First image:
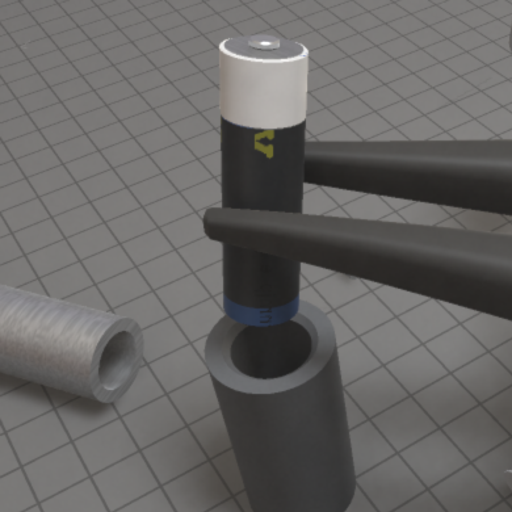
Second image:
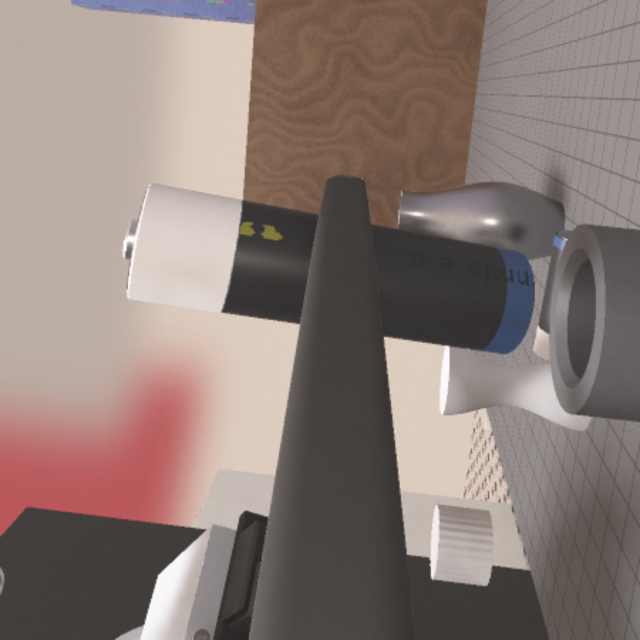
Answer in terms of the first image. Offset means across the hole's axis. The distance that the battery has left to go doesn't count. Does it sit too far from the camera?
Yes.
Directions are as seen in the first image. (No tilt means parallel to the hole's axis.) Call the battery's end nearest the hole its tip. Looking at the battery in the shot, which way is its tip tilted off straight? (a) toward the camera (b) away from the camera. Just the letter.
a
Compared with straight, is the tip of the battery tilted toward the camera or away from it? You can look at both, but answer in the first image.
The tip is tilted 12° toward the camera.
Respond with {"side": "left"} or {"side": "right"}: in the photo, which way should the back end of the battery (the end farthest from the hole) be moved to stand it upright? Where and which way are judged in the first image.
{"side": "left"}
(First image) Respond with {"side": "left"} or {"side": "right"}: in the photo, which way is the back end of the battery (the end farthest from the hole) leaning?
{"side": "right"}
